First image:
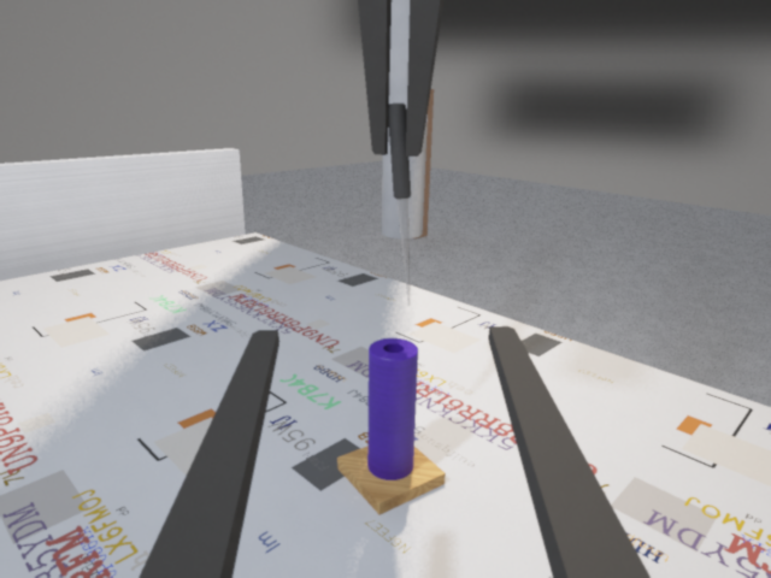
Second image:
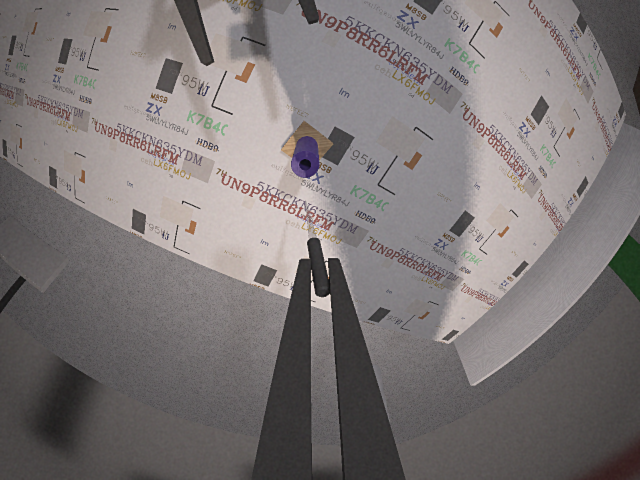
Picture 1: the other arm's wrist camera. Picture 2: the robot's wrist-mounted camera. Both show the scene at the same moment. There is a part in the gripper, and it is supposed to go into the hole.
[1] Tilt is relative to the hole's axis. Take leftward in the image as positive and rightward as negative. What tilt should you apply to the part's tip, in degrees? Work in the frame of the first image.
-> 5°

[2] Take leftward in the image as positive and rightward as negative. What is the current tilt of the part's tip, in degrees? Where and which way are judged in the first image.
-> -5°

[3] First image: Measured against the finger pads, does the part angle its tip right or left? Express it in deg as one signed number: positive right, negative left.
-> 7

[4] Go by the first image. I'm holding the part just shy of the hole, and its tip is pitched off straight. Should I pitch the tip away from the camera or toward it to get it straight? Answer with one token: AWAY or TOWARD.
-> AWAY

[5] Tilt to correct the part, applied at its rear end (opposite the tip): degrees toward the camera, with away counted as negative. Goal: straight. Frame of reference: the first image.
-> 6°

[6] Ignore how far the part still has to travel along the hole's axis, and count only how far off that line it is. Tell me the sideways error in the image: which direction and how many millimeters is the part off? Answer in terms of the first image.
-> Right, 7 mm

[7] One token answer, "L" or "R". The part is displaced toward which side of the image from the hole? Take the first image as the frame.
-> R

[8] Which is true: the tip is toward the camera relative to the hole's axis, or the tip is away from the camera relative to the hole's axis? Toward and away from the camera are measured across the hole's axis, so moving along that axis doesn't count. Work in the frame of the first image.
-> Away

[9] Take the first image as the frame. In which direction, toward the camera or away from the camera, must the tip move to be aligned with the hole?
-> Toward

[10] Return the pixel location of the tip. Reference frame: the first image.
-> (409, 305)

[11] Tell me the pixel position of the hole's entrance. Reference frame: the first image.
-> (393, 348)

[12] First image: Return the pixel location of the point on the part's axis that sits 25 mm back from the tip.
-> (406, 255)

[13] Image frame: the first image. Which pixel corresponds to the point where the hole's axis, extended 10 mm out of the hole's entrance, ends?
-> (394, 328)

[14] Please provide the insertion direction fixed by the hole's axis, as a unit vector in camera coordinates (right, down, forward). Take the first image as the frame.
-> [-0.02, 0.94, 0.34]

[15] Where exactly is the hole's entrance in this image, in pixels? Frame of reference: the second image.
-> (305, 164)

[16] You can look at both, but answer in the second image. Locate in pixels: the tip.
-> (305, 201)

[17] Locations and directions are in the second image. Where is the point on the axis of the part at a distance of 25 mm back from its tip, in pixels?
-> (308, 217)

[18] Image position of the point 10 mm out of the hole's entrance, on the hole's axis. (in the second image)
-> (304, 168)

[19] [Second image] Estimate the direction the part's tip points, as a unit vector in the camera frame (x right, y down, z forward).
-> [-0.14, -0.61, 0.78]

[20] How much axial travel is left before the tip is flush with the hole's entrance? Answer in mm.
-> 11 mm

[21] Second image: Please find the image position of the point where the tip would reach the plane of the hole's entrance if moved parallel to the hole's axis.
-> (305, 195)

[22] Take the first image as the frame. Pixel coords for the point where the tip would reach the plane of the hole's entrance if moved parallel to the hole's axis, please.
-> (408, 325)
